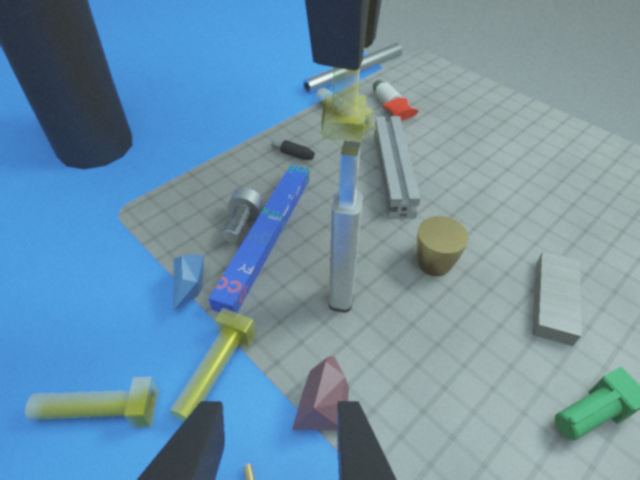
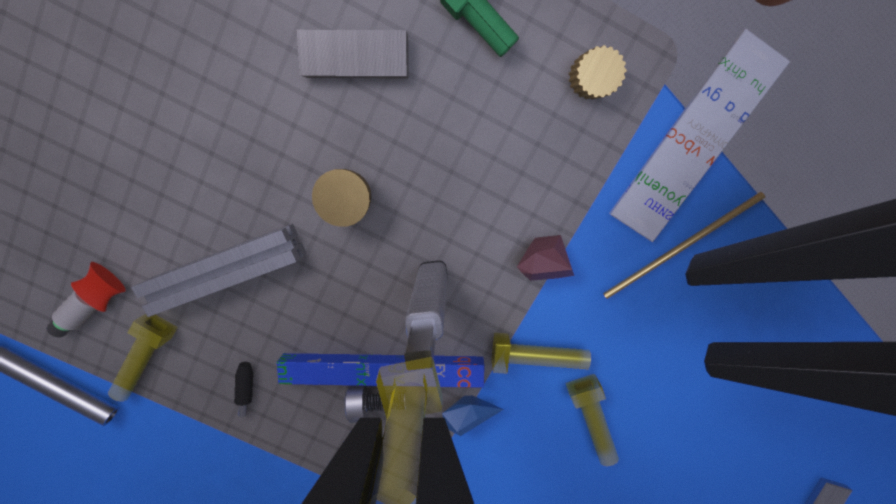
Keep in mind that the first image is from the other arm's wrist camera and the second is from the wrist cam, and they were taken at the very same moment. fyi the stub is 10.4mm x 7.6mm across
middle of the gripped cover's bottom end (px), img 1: (343, 126)
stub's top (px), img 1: (350, 148)
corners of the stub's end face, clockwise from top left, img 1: (344, 140), (361, 142), (357, 156), (340, 154)
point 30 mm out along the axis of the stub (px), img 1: (354, 85)
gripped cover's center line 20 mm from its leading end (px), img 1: (345, 83)
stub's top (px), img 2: (418, 360)
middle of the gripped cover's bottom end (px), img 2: (411, 382)
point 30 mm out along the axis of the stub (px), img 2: (411, 403)
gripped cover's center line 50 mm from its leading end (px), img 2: (397, 478)
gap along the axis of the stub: 9.2 mm
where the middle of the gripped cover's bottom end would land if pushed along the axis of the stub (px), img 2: (413, 370)
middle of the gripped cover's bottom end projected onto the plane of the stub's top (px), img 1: (342, 143)

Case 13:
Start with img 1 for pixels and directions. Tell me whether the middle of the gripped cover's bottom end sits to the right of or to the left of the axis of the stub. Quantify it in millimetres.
left, 3.5 mm

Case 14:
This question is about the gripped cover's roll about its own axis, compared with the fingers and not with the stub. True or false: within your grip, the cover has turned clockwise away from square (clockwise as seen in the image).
False

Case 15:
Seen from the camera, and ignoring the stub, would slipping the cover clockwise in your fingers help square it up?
Yes

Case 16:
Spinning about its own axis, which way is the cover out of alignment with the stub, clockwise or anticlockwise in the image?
It's out anticlockwise.

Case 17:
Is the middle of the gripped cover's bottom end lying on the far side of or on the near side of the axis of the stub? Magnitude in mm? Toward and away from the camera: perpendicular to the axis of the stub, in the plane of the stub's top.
far side, 3.0 mm

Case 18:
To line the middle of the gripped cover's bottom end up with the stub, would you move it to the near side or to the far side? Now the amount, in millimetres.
near side, 3.0 mm

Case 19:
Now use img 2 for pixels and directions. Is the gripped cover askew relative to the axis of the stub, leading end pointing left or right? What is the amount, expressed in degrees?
left, 1°
